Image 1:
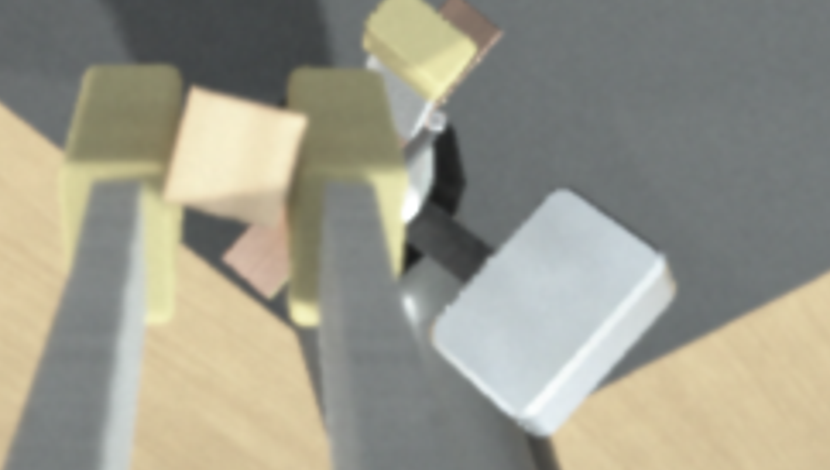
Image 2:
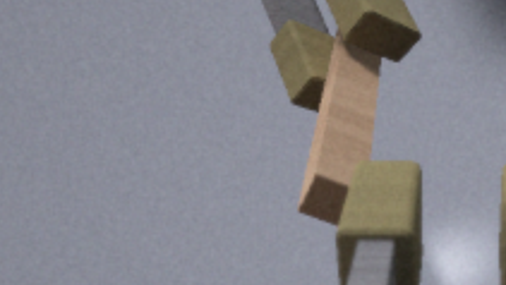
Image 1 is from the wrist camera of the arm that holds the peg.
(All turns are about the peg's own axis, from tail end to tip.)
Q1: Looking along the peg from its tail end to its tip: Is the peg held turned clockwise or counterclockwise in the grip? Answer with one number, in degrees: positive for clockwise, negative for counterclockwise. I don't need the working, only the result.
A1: +14
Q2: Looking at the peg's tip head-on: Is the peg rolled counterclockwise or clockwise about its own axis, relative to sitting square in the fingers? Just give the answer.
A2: Counterclockwise
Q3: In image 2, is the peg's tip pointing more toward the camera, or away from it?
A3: Toward
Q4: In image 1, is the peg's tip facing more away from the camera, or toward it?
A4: Away
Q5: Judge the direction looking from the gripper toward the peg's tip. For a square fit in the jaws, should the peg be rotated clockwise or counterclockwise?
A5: Counterclockwise
